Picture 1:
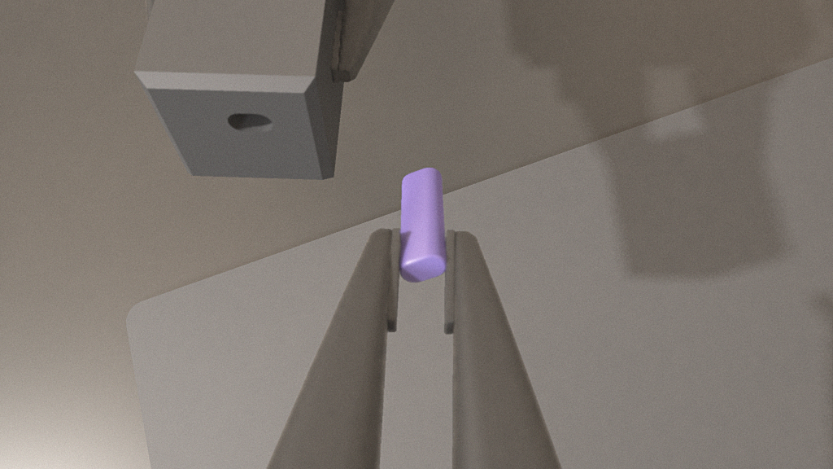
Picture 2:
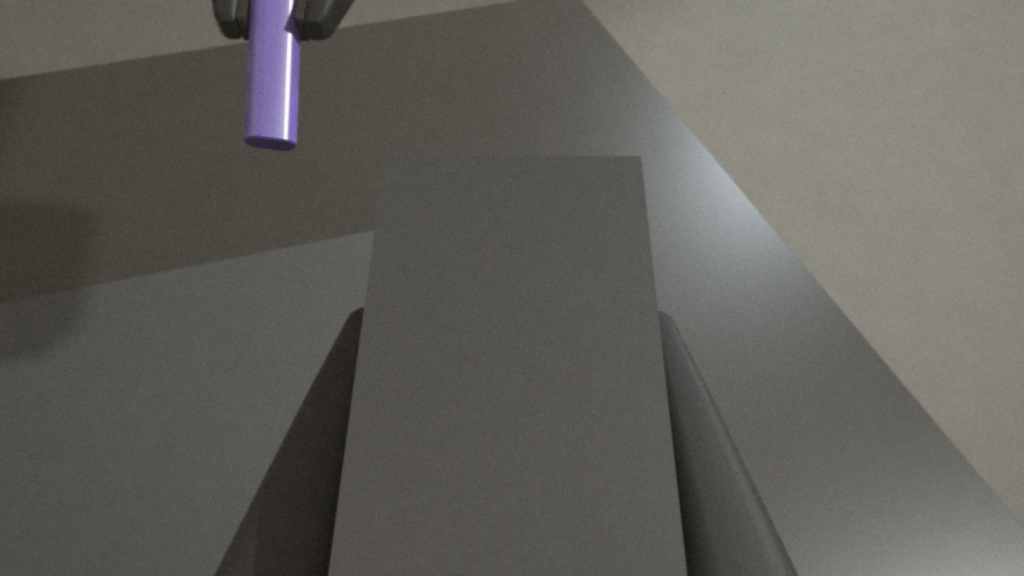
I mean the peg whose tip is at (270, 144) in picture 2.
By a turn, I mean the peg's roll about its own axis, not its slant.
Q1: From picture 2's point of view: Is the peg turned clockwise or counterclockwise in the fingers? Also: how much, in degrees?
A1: 24 degrees clockwise
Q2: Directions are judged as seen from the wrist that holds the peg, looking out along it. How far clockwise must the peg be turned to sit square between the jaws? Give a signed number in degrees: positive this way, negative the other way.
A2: 24
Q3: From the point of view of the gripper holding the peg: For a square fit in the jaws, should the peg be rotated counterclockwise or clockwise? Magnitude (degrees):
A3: 24 degrees clockwise
